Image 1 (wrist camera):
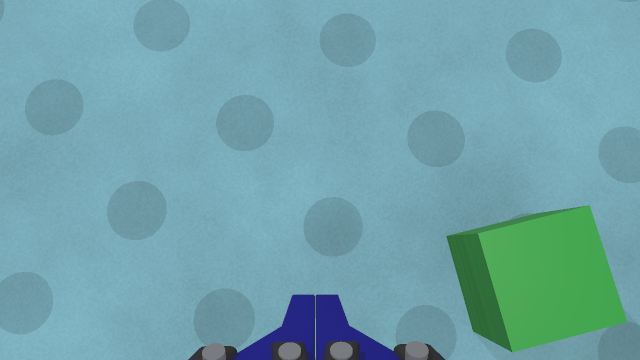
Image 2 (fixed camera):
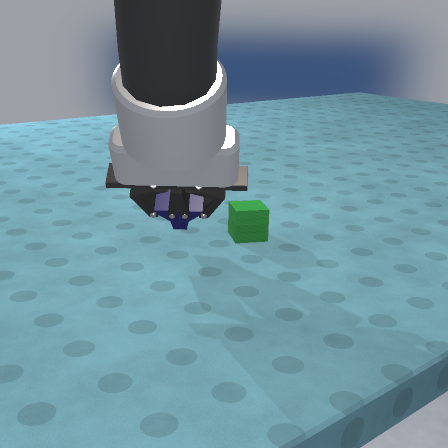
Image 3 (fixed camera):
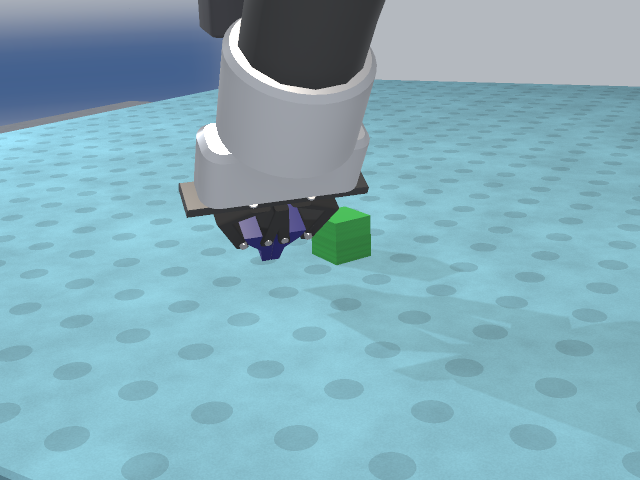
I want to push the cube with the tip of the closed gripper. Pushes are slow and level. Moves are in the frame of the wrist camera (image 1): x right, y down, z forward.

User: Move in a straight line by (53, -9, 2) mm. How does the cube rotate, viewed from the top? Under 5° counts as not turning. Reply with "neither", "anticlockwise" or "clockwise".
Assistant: anticlockwise
